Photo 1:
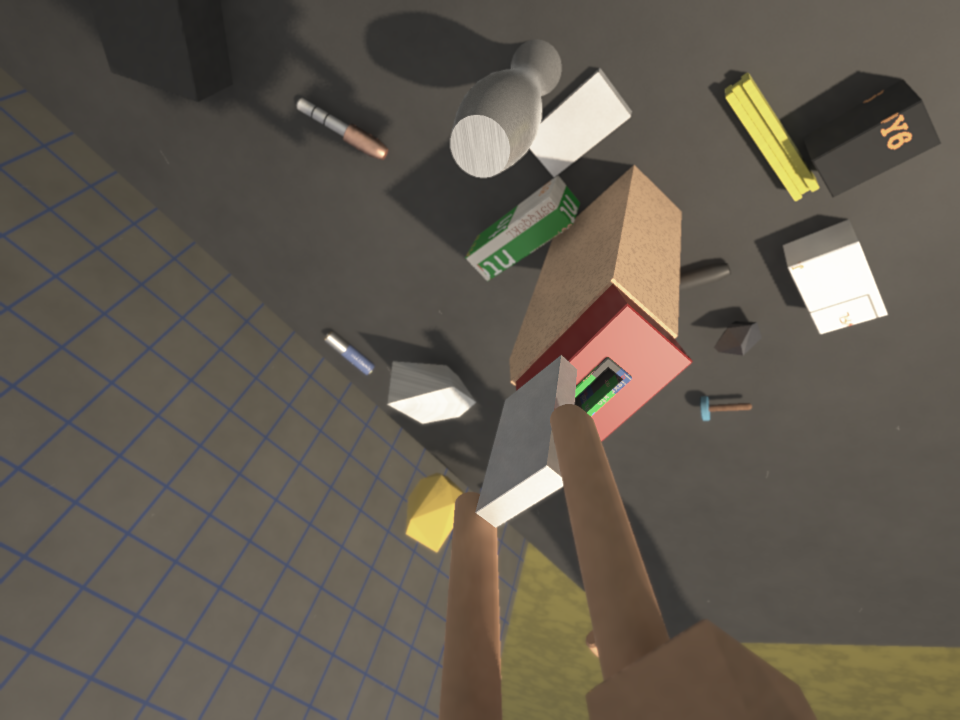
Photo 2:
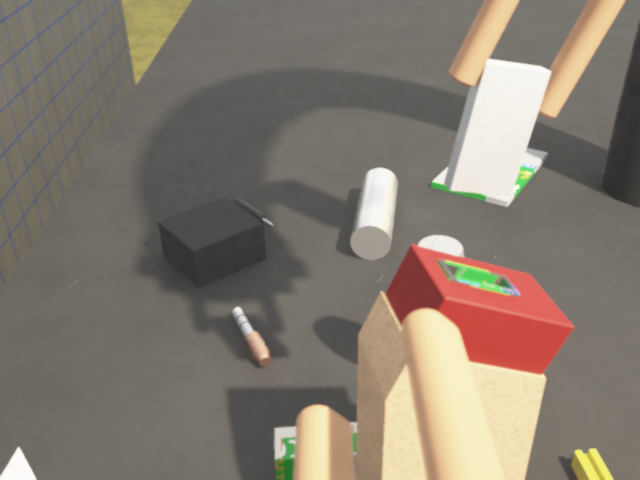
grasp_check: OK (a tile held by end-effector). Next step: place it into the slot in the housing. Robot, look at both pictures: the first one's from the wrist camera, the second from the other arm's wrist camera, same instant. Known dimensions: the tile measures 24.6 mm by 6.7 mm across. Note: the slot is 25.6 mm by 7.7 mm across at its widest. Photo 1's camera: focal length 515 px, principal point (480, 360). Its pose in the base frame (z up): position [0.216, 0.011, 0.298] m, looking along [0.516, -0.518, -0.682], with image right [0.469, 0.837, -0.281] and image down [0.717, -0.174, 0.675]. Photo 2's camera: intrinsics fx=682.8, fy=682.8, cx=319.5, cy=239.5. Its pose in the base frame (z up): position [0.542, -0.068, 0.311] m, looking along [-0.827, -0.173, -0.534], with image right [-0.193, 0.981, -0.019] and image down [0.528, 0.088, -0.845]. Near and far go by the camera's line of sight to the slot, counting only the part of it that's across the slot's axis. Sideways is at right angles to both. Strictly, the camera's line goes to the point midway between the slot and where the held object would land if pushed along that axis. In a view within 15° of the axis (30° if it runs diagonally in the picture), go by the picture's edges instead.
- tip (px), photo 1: (540, 384)
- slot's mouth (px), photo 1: (589, 397)
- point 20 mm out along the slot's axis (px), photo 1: (599, 428)
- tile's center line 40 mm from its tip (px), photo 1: (523, 478)
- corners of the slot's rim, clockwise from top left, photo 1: (556, 414), (608, 366), (623, 379), (572, 426)
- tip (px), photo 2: (477, 189)
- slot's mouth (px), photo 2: (479, 276)
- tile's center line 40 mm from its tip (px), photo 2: (509, 83)
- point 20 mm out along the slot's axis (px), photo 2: (507, 229)
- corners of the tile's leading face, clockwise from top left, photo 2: (443, 183), (502, 188), (510, 196), (450, 191)
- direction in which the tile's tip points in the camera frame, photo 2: [-0.17, 0.88, 0.43]
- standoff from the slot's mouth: 21.5 mm
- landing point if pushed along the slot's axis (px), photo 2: (450, 238)
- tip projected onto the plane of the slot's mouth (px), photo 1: (535, 354)
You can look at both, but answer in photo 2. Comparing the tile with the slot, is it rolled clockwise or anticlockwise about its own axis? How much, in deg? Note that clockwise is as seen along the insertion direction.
clockwise, 1°
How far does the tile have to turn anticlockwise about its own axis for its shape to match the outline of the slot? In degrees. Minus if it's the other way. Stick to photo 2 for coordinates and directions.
1
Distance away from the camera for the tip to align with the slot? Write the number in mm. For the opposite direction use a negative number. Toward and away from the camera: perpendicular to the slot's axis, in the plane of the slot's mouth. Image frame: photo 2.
-20.8
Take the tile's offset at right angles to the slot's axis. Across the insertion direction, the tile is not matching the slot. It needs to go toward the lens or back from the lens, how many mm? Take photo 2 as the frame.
Toward the lens, 20.8 mm.
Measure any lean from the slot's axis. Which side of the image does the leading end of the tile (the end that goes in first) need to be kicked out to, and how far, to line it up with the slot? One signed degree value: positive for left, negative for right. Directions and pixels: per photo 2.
11°
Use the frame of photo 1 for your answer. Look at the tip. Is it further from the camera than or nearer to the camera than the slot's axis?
nearer
